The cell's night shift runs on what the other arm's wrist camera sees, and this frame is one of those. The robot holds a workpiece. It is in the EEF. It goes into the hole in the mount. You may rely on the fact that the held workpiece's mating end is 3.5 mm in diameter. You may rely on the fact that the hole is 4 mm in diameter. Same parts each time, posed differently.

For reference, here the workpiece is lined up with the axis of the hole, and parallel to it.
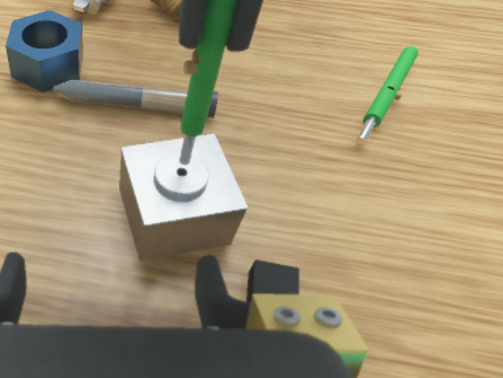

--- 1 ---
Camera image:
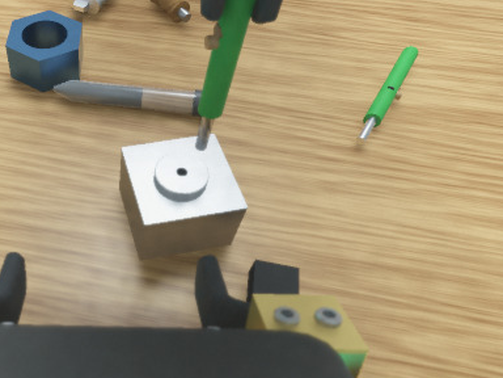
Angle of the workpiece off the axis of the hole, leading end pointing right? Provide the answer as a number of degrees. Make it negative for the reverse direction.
0
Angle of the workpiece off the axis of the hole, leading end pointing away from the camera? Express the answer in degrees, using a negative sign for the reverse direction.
0

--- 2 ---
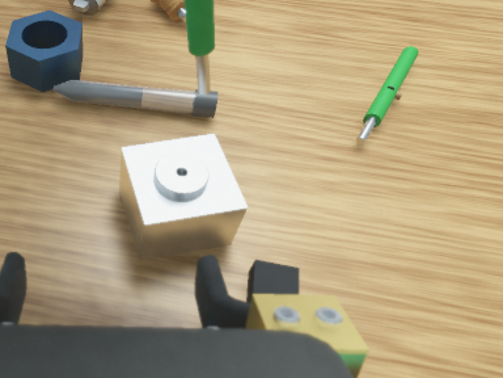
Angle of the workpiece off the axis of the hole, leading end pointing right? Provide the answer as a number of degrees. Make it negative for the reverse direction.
13

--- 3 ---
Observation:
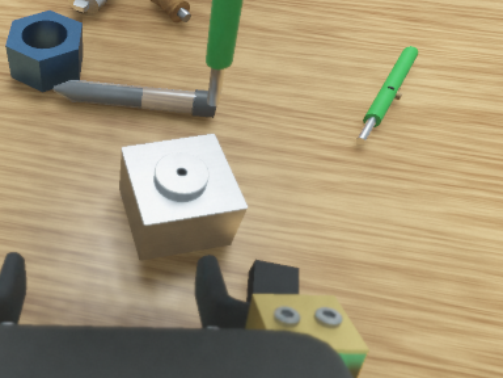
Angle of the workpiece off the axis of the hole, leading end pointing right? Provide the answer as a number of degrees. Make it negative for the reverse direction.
5
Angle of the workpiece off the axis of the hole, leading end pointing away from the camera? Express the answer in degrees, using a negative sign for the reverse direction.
5

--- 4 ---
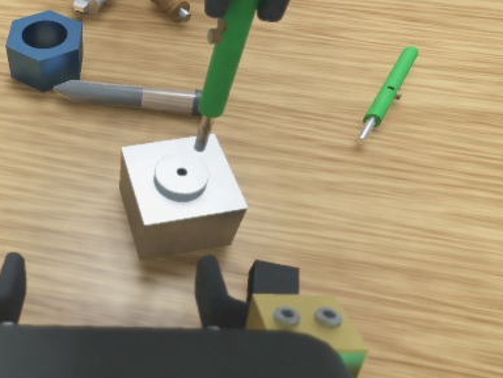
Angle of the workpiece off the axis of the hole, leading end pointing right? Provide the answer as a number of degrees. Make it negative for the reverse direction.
-1
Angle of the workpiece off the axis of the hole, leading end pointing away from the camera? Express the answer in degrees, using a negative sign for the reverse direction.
-2

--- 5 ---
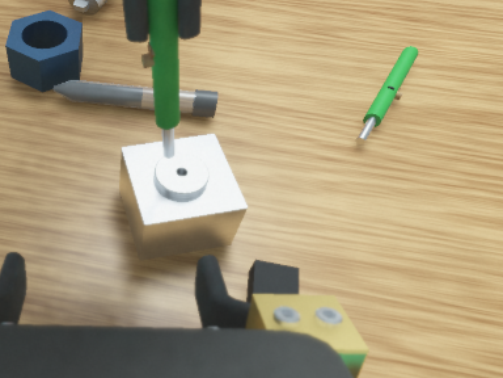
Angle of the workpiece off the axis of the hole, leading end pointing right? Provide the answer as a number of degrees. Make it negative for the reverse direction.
8
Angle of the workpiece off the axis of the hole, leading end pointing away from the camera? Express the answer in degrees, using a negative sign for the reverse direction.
3
